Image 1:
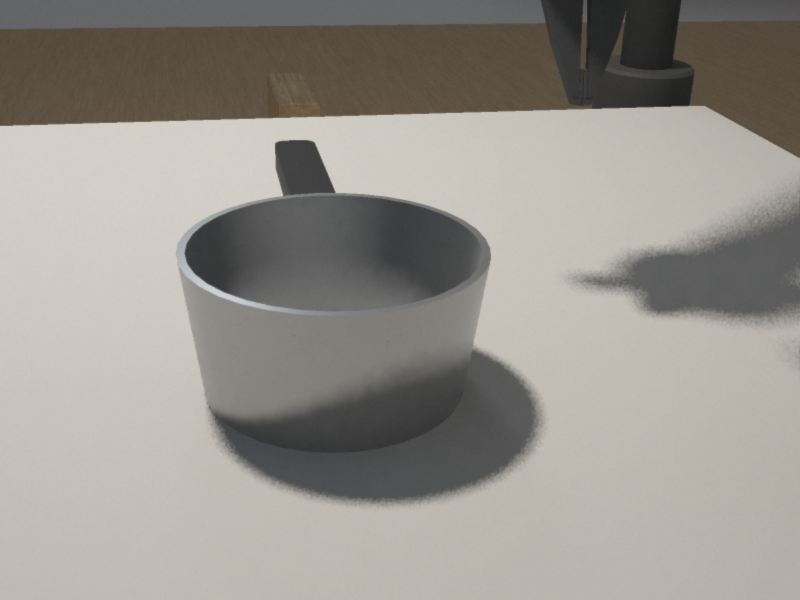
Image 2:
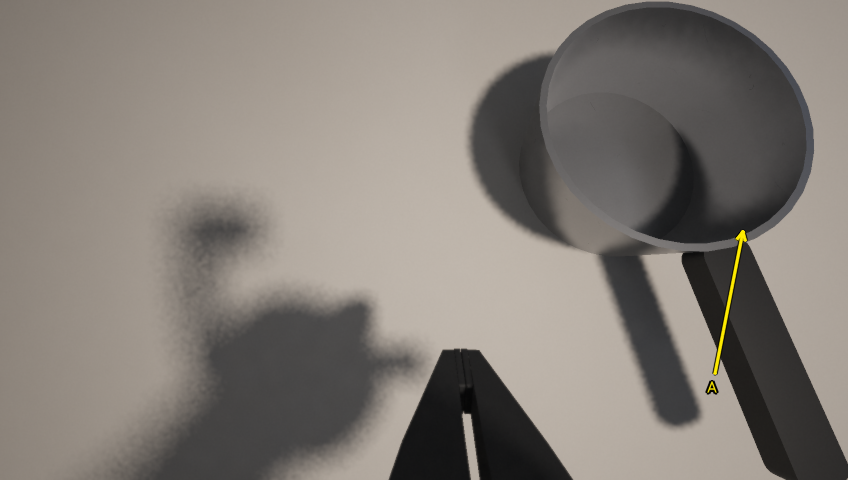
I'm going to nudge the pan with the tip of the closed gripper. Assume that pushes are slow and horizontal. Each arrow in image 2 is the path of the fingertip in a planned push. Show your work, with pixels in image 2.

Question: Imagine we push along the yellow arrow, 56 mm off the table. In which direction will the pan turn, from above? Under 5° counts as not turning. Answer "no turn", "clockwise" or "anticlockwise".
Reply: Center of mass: (632, 162)
Path: (715, 373) to (742, 231)
Looking along the push, its line passes 42 mm right of the center of mass.
Pushing on the right turns it counterclockwise.
Answer: anticlockwise
